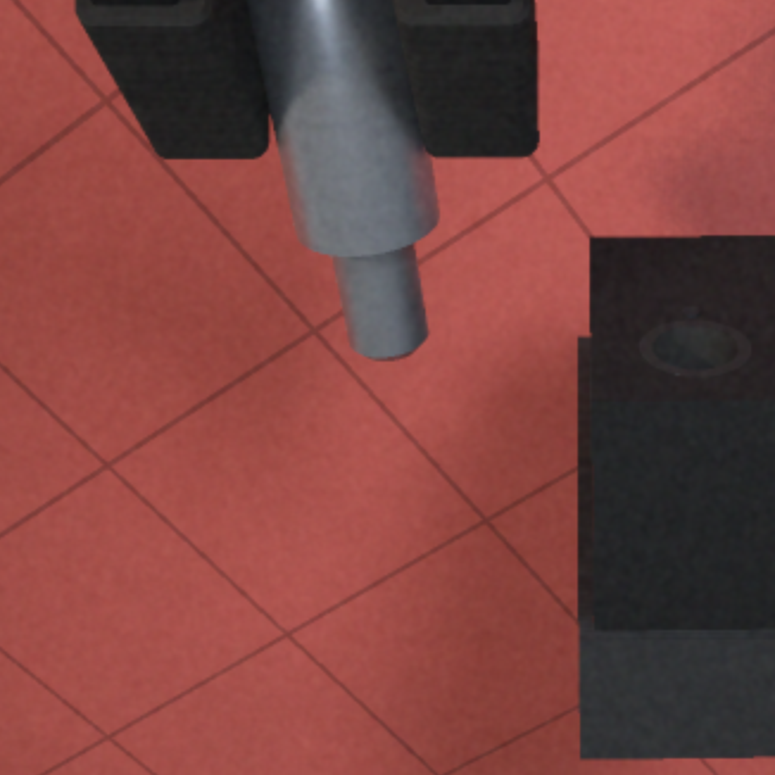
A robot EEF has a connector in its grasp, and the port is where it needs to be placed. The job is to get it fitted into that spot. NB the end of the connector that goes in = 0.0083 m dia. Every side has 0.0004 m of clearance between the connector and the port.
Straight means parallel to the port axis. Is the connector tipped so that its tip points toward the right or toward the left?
Its tip points toward the right.
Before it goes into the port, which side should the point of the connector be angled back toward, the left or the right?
It should be angled back toward the left.
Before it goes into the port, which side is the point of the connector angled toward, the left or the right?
It's angled toward the right.
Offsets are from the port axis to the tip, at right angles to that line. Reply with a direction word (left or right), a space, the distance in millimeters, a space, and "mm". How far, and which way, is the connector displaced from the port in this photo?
left 31.6 mm
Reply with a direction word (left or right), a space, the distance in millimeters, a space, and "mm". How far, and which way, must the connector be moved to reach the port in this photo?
right 31.6 mm
